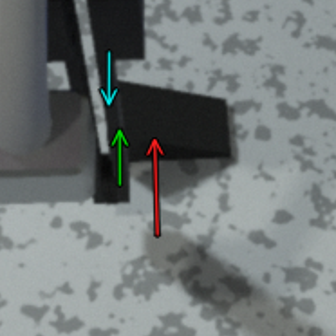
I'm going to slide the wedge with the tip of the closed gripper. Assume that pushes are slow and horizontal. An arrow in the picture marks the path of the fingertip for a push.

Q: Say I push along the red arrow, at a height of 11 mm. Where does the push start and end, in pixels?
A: From (157, 235) to (154, 139)

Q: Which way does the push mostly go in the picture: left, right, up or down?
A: up

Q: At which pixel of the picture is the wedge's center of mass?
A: (154, 123)

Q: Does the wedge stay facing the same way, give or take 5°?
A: Yes.
